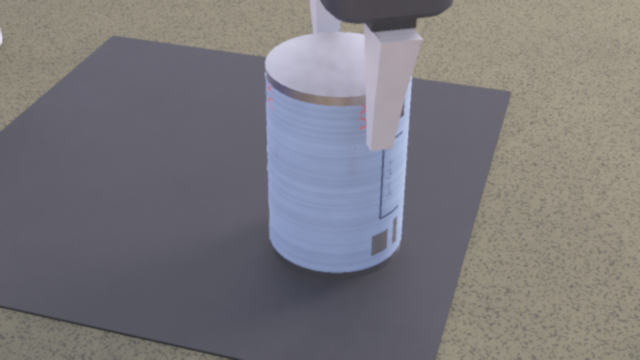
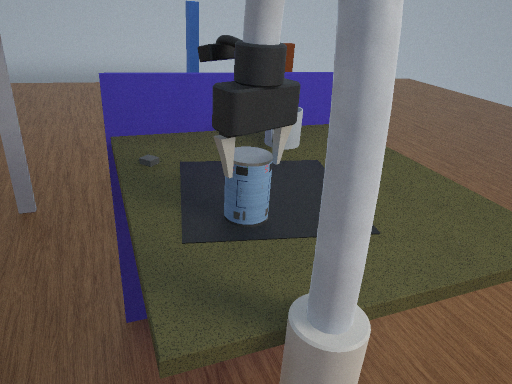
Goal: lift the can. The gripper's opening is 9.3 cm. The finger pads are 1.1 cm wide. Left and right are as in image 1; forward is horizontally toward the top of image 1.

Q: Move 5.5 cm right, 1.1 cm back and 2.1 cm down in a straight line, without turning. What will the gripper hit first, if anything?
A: Nothing
